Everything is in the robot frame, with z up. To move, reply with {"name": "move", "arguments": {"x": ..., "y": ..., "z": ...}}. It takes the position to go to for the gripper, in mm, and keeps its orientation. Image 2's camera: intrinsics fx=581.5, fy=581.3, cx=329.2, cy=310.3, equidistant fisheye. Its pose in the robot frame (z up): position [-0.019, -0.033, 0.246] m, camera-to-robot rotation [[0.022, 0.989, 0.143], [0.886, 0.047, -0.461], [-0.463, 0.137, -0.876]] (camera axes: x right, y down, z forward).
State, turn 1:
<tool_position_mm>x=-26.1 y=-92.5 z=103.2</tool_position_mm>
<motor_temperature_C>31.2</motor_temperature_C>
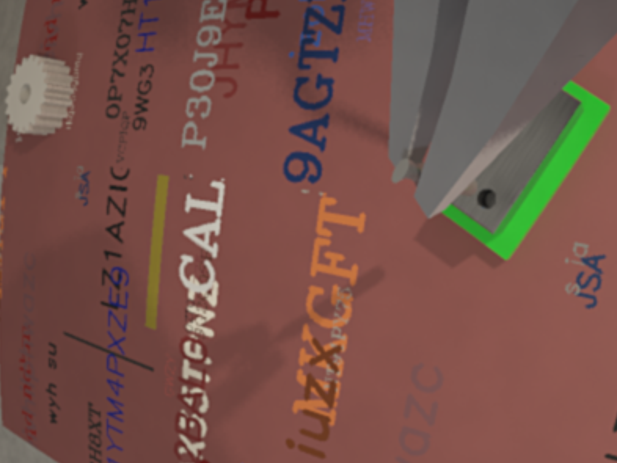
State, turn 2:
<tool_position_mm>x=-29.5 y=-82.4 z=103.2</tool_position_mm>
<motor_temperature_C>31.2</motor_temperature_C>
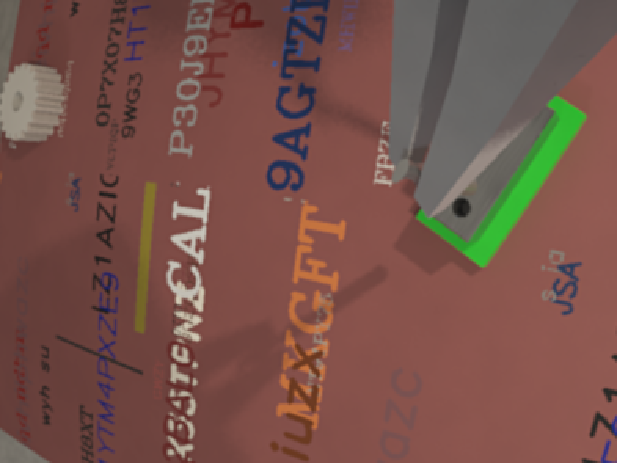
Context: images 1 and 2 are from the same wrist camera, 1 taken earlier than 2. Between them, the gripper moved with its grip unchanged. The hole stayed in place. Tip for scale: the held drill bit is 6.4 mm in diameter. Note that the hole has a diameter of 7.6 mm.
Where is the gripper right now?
x=-29.5 y=-82.4 z=103.2
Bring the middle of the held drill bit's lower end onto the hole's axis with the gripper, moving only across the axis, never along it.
{"name": "move", "arguments": {"x": -23.5, "y": -93.2, "z": 103.2}}
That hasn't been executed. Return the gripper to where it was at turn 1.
{"name": "move", "arguments": {"x": -26.1, "y": -92.5, "z": 103.2}}
